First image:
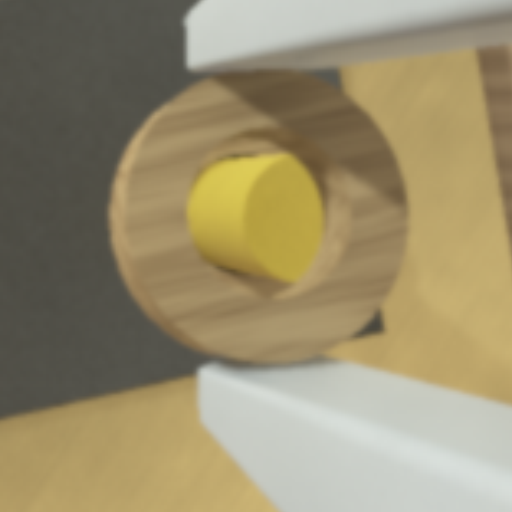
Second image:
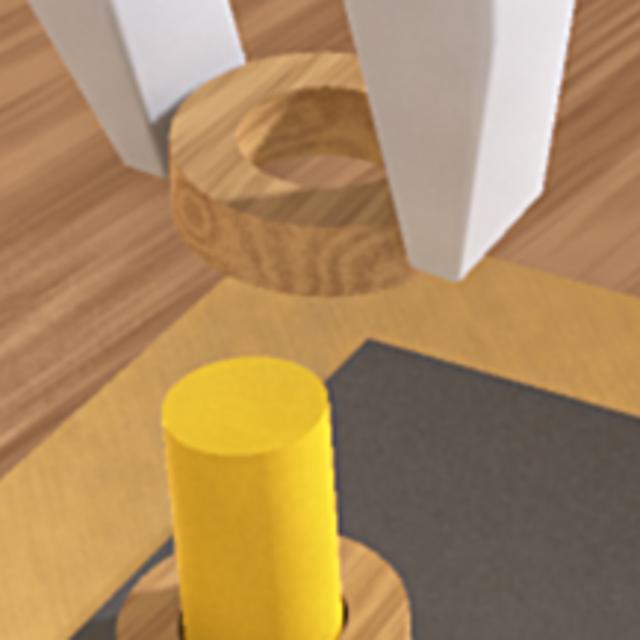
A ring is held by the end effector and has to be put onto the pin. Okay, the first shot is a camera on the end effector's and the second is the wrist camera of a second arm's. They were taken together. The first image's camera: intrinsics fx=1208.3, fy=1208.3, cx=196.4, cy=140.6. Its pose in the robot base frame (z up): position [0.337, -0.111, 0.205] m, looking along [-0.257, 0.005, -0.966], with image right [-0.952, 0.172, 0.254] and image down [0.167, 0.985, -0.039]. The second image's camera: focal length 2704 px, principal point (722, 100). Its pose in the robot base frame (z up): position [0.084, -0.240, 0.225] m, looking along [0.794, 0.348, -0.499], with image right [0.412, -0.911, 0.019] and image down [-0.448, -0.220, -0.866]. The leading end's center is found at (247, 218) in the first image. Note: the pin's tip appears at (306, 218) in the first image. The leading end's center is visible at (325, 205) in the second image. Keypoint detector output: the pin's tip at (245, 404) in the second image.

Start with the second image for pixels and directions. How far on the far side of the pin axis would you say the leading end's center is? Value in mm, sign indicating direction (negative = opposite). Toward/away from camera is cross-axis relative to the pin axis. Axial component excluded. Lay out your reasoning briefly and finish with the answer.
The second image: leading end at (325, 205), pin at (245, 404)
The first image: leading end at (247, 218), pin at (306, 218)
Let g be the gap along the axis, d the offset away from the second image's camera, and s the offset to the right in the second image
s ≈ 10.3 mm
In the second image it looks 20.6 mm out along the axis: 0.81 g + 0.59 d - 0.01 s = 20.6
In the first image it looks -6.9 mm out along the axis: 0.34 g - 0.62 d - 0.71 s = -6.9
Solving: g = 18.6 mm, d = 9.5 mm
=> 9.5
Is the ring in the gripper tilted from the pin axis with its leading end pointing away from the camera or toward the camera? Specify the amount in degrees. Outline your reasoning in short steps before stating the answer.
If it were straight, the ring would be seen about 58° from end-on
It's seen about 54° from end-on
Its tail end leans 58 - 54 = 4° toward the camera, so its leading end points away from the camera
=> Away, 4°
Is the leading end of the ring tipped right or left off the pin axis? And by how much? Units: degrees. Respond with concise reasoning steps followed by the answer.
Leading end at (325, 205)
10 mm back along its center line: (327, 129)
If it were straight, that would be at (320, 126)
The difference has a component of 6.7 px right
At about 9.41 px/mm, that's 6.7 / 9.41 = 0.7 mm
Its tail end leans asin(0.7 / 10) = 4° that way, so its leading end points left
=> Left, 4°
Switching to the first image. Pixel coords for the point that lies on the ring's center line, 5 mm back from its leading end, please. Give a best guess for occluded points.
(260, 215)
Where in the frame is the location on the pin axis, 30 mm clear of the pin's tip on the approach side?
(396, 224)
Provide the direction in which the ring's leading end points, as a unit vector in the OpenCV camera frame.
[-0.25, 0.14, 0.96]
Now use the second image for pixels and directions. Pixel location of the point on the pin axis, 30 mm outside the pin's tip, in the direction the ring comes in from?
(225, 168)
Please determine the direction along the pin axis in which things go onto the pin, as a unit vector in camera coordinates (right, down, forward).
[-0.02, 0.87, 0.50]
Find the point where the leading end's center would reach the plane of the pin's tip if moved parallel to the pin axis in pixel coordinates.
(334, 345)
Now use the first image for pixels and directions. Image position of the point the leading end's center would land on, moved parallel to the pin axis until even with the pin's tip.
(206, 215)
